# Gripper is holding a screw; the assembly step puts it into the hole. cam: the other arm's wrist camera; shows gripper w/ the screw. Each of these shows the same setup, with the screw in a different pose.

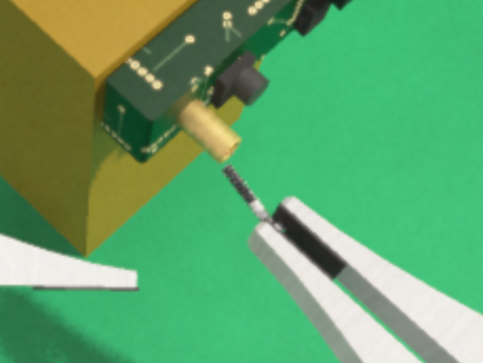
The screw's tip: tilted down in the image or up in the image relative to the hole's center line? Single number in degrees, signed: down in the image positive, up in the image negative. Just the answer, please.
-10
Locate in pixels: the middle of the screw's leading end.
(225,167)
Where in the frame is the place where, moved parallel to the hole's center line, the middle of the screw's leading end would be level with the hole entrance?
(224,166)

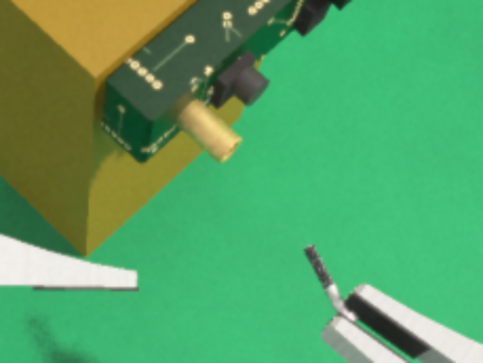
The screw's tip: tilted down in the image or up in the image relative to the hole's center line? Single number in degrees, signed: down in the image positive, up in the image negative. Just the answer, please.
-19
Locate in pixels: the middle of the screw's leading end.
(308,247)
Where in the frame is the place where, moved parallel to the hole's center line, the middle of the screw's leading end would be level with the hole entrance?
(223,170)

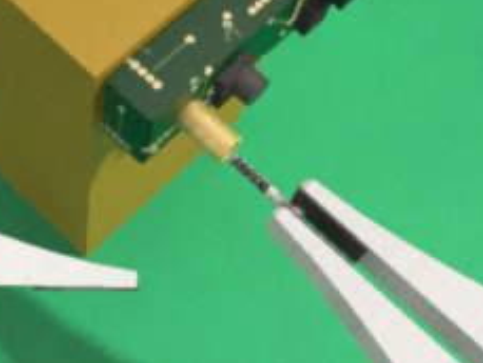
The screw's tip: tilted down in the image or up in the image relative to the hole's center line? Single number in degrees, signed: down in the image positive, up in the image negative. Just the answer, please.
0
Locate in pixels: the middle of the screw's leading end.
(233,158)
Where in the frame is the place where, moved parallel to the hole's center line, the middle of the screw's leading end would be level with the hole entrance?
(229,155)

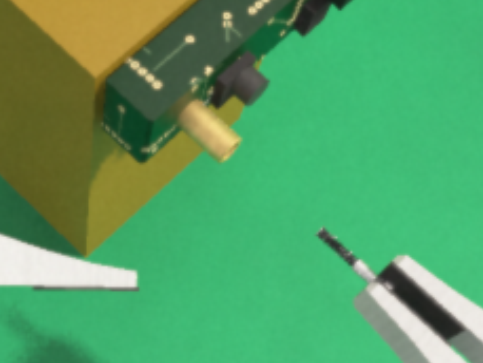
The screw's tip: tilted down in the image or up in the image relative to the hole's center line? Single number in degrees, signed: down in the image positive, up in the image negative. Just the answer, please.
0
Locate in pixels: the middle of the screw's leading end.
(319,230)
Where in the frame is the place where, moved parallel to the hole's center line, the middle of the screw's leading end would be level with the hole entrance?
(231,151)

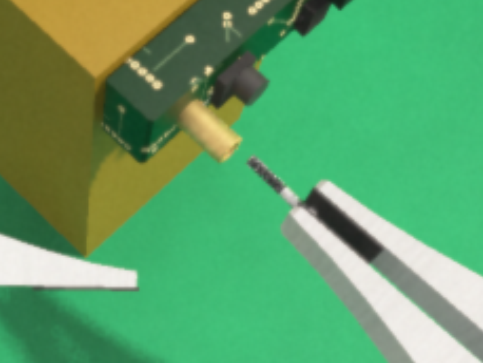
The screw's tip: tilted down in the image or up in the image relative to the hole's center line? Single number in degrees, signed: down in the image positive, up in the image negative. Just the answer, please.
-2
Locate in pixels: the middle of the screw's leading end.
(250,159)
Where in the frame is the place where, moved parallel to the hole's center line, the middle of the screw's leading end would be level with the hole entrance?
(239,149)
